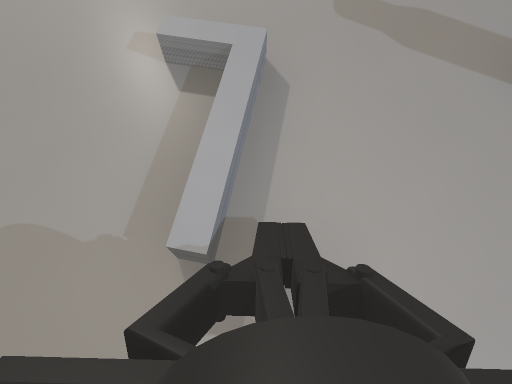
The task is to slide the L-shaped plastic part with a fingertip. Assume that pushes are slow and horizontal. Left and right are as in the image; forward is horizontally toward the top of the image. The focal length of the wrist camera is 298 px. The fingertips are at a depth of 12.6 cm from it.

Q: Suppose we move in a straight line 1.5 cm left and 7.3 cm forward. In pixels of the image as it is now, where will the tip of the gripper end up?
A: [247, 102]

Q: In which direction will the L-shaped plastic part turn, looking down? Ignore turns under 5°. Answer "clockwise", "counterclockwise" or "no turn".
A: no turn
